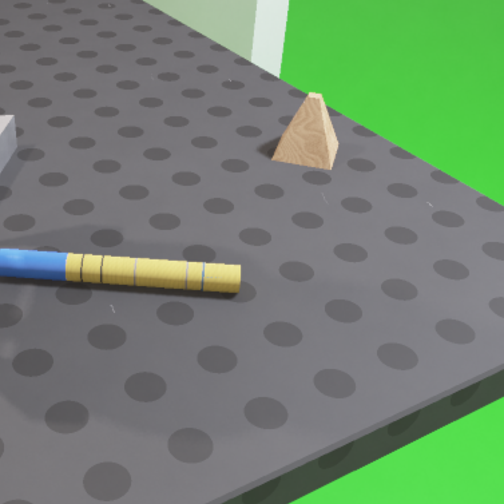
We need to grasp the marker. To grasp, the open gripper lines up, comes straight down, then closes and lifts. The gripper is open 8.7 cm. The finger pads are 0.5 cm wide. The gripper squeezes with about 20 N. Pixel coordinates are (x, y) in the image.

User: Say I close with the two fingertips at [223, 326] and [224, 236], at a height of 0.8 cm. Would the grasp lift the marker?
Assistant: Yes
